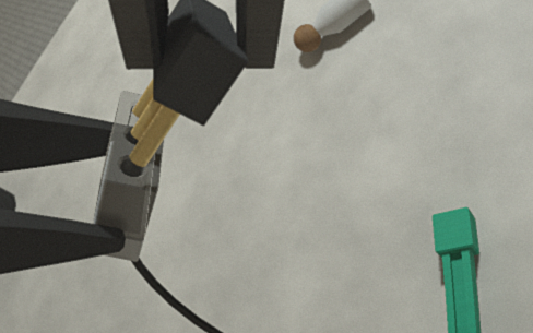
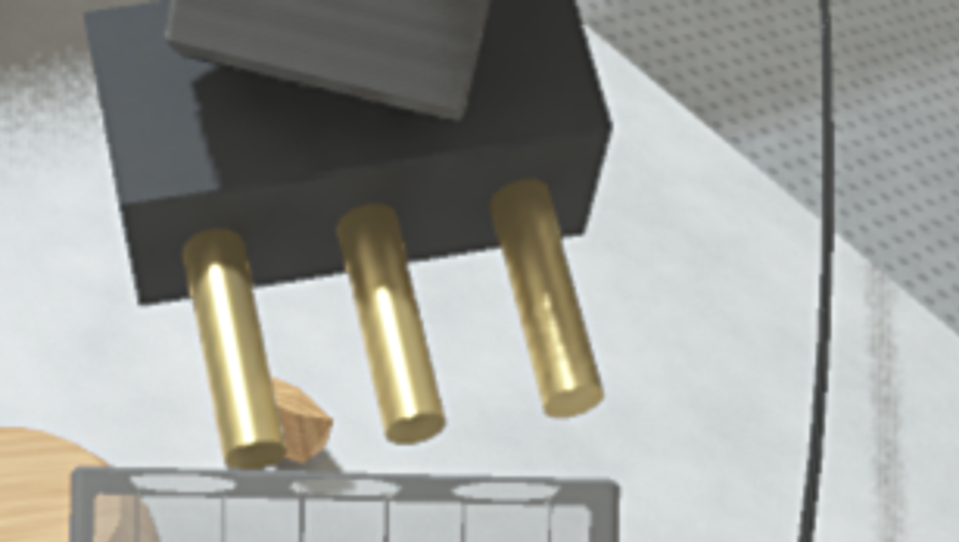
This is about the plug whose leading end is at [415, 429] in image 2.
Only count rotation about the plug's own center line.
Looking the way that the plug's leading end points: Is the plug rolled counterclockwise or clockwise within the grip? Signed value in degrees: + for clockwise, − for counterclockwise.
-9
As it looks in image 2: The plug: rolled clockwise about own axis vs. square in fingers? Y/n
yes
